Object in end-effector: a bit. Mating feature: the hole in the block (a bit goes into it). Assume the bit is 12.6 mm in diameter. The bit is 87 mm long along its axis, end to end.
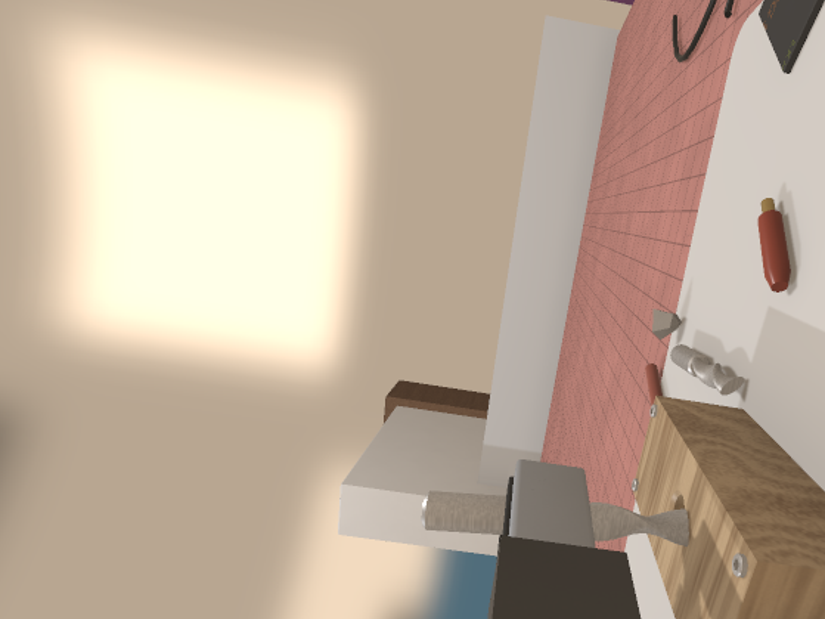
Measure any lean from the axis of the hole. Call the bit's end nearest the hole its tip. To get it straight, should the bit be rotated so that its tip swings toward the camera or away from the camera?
Away from the camera

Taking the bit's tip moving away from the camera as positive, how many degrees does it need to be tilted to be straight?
3°

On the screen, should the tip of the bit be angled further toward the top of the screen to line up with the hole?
No

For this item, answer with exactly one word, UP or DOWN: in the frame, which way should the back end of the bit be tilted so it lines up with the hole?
UP

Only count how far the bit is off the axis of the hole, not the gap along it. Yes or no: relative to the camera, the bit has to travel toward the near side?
No

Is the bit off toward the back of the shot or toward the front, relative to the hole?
Toward the front

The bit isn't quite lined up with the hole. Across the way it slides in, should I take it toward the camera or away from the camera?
away

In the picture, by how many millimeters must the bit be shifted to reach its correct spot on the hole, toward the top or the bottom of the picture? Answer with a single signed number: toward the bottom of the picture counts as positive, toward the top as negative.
-3.9 mm

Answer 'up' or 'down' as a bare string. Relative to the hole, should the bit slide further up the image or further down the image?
up
